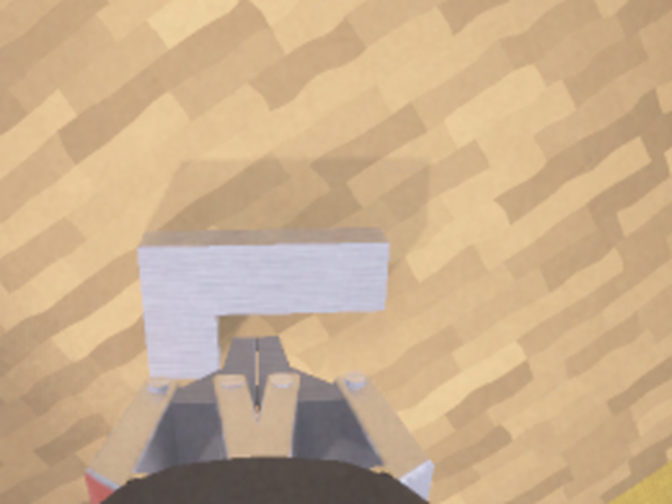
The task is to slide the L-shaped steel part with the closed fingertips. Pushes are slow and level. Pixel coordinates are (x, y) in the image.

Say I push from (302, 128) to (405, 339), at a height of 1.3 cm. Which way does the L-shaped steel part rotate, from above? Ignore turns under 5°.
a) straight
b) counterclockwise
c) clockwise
c
